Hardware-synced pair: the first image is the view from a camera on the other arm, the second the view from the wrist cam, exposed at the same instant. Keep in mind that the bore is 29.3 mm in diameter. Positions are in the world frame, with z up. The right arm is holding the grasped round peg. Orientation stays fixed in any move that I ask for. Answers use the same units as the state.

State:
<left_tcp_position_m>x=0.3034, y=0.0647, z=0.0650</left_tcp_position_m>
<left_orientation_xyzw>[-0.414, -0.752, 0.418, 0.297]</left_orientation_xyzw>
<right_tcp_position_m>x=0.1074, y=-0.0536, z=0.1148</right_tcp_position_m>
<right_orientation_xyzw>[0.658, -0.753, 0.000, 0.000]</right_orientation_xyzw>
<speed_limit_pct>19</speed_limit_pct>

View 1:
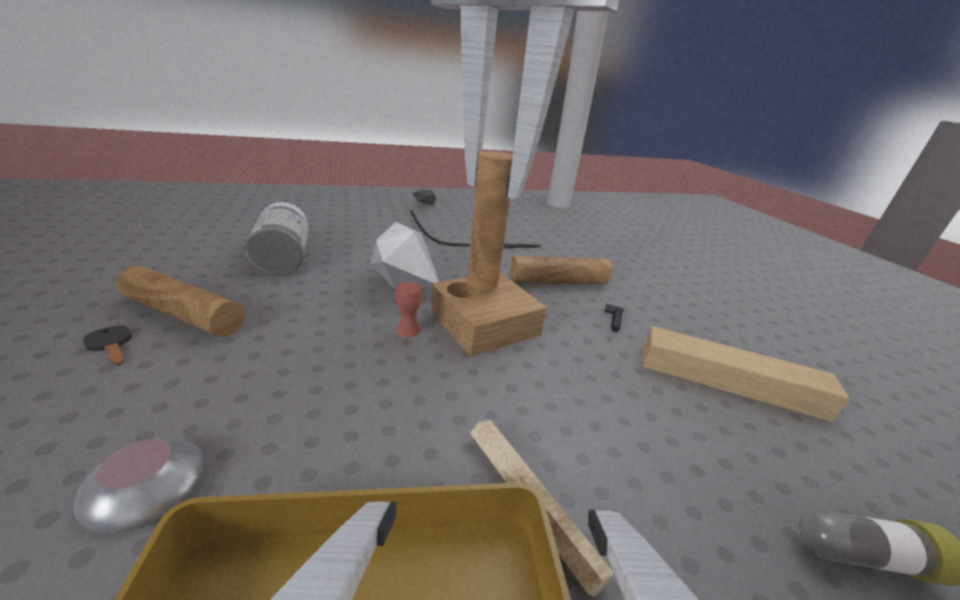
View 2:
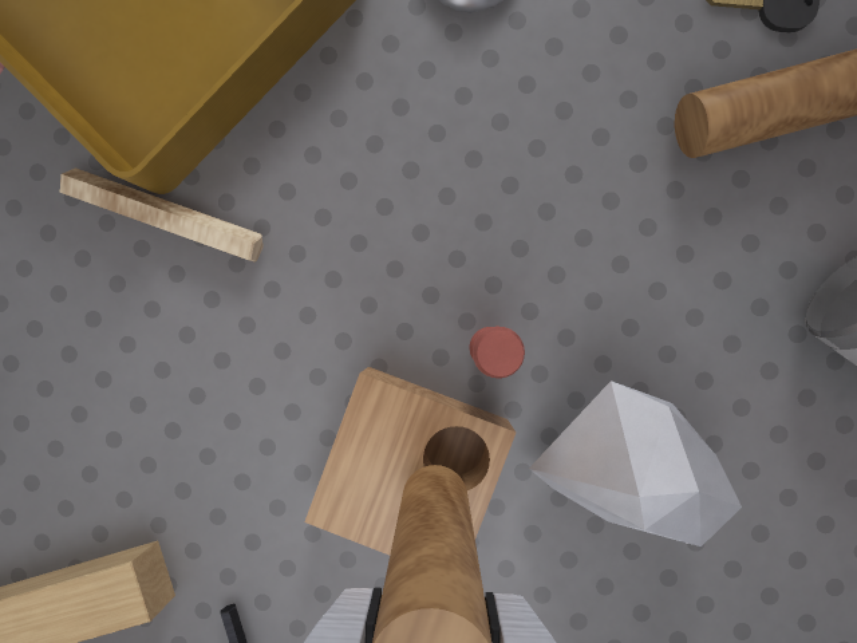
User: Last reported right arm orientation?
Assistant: [0.658, -0.753, 0.000, 0.000]
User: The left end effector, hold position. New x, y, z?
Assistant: x=0.3034, y=0.0647, z=0.0650
